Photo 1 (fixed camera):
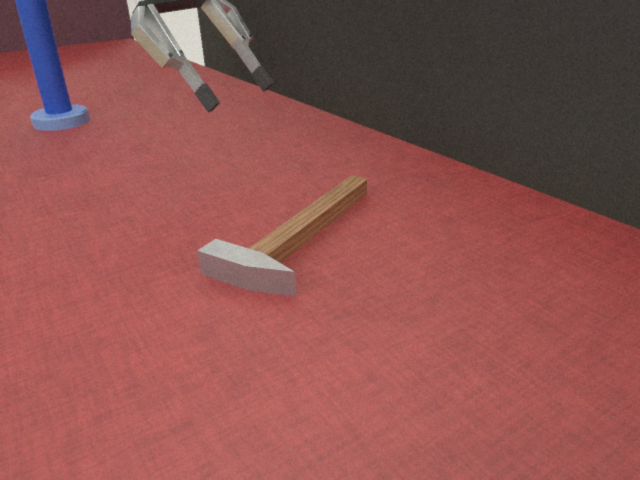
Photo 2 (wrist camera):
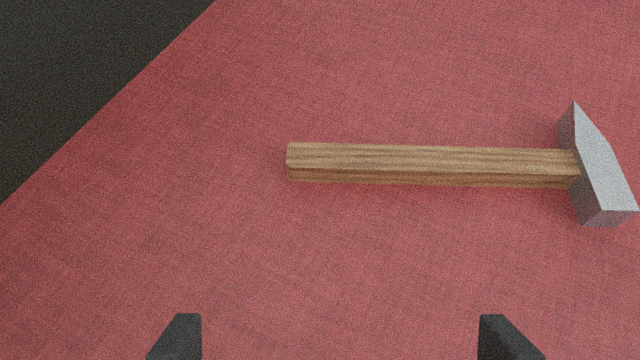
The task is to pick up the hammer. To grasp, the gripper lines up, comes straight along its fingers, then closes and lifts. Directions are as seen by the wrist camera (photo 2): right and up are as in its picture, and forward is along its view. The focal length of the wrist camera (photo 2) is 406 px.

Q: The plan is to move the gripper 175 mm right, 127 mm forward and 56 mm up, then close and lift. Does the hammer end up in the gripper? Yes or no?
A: Yes

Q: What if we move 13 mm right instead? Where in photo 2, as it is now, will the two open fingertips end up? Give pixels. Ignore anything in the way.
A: (241, 336) and (516, 336)

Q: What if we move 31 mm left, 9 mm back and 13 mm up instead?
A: (93, 307) and (390, 308)

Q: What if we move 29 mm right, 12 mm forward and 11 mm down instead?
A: (292, 352) and (543, 352)

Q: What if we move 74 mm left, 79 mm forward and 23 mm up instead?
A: (105, 234) and (280, 235)

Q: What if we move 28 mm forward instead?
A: (222, 309) and (450, 310)

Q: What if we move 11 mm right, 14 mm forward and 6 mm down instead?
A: (243, 337) and (492, 337)
